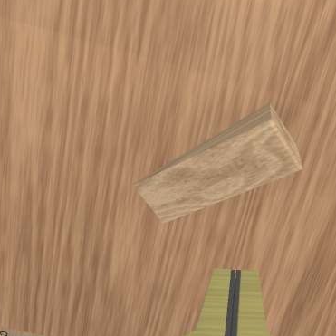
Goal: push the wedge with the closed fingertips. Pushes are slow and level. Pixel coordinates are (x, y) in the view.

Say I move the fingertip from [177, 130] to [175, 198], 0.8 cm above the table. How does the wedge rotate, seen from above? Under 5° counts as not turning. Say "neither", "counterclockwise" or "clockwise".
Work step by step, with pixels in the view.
In the view, it goes mostly down.
The center of mass is at [232, 161].
The push's line passes left of the center of mass.
Pushing down, left of the center of mass, turns it counterclockwise.
Answer: counterclockwise
